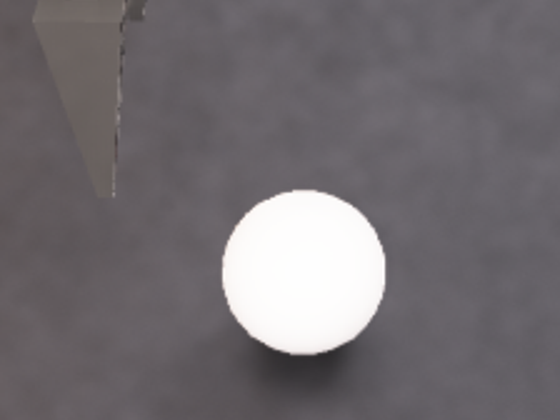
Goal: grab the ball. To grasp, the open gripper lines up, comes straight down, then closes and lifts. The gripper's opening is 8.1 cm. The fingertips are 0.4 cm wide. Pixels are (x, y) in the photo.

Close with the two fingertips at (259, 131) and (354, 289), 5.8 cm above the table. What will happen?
The fingers miss it, and close on air.
